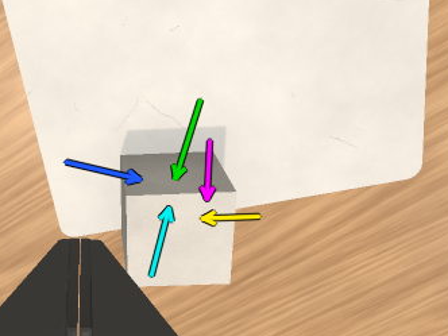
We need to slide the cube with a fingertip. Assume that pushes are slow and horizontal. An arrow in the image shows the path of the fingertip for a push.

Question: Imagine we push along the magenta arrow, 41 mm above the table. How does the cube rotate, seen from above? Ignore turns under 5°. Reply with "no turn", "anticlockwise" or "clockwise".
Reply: clockwise
